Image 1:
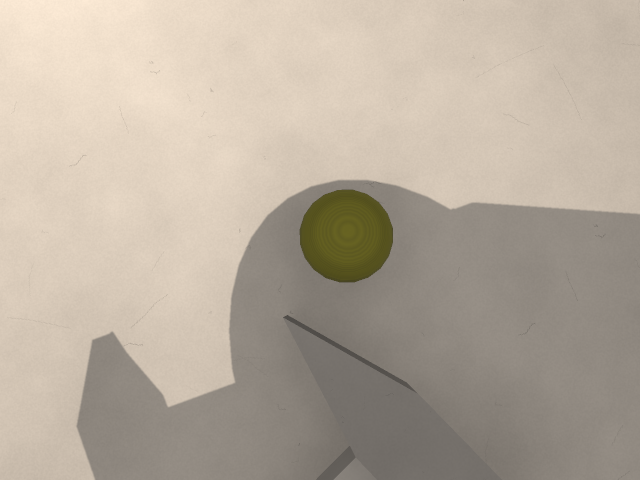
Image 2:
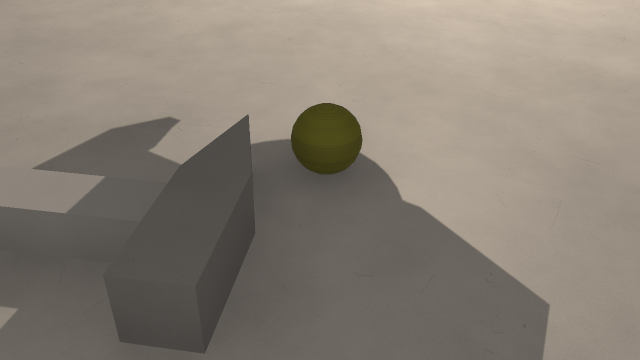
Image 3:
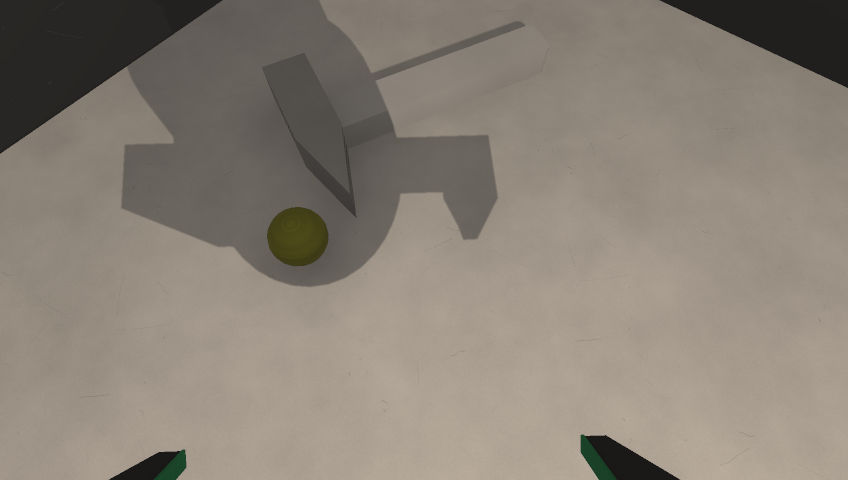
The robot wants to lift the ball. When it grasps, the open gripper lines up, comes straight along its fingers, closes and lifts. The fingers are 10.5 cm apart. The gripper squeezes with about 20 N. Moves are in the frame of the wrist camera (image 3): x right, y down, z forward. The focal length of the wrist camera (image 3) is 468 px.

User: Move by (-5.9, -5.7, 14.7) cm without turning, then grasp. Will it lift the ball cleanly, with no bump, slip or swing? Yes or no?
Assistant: Yes
